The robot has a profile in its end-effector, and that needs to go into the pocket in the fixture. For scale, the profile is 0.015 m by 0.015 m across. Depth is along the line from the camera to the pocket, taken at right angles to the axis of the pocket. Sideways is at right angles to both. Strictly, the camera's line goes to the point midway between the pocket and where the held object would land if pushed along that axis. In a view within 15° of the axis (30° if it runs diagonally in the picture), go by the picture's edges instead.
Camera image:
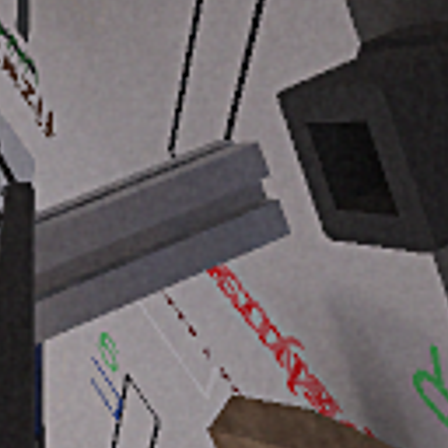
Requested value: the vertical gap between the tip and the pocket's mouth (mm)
19 mm
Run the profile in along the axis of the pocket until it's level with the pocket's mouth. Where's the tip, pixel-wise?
[344, 142]
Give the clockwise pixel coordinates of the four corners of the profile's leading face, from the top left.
[219, 139], [258, 141], [291, 234], [249, 224]
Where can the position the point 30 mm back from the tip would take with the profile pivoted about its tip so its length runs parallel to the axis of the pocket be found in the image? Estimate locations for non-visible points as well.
[95, 259]
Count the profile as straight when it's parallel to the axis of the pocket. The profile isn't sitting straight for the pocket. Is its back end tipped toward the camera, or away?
Away
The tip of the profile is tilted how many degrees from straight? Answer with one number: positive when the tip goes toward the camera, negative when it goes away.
+8°
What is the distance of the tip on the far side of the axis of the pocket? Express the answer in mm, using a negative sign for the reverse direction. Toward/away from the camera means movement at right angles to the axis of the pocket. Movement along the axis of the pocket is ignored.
-2
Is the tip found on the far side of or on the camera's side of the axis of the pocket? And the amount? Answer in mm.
Camera's side, 2 mm
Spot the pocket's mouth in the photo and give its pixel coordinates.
[350, 167]
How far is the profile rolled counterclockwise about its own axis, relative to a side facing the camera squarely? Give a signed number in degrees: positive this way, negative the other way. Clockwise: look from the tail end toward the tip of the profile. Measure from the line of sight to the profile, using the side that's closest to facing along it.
-13
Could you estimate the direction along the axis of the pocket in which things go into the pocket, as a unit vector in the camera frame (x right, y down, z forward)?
[0.87, -0.32, 0.38]
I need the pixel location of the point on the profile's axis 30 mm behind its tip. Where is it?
[85, 254]
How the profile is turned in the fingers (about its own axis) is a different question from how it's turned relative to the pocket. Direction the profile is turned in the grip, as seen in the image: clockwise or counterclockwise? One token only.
counterclockwise
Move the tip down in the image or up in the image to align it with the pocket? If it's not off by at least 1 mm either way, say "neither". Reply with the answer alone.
Down
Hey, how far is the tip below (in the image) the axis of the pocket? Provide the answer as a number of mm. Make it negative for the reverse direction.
-4
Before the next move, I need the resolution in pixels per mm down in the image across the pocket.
6.2
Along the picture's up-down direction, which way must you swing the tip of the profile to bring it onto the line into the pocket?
Upward
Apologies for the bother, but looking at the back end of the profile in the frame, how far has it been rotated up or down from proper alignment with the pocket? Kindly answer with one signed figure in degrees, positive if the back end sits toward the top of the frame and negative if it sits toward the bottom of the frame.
+3°
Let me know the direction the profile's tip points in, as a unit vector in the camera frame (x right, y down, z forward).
[0.91, -0.32, 0.24]
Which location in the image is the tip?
[253, 184]
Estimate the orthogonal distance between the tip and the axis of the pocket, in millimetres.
5 mm
